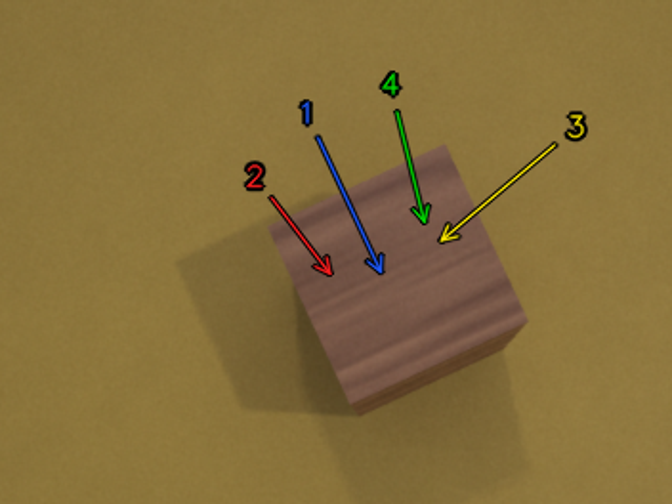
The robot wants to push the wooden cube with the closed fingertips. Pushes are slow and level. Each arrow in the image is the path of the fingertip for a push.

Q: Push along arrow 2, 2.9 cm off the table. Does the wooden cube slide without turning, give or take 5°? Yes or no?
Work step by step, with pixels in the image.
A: The push goes from [271, 197] to [329, 273].
In the image, it goes mostly down.
The center of mass is at [397, 294].
The push's line passes left of the center of mass.
Pushing down, left of the center of mass, turns it counterclockwise.
Answer: No
